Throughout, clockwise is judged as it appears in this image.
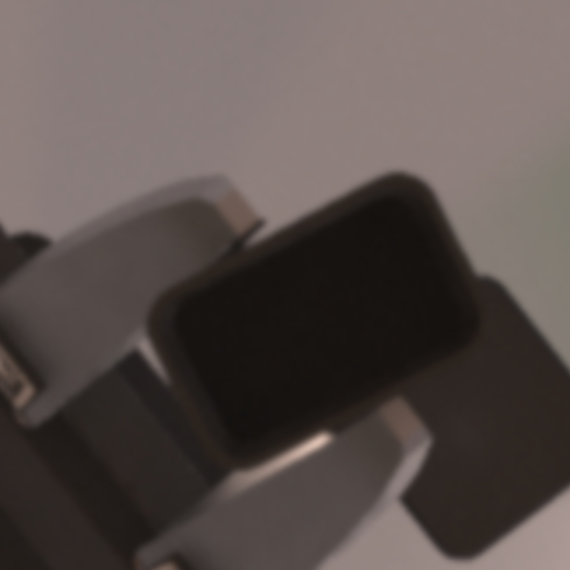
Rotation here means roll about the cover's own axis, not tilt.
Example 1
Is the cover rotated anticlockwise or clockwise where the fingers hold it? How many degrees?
clockwise, 11°
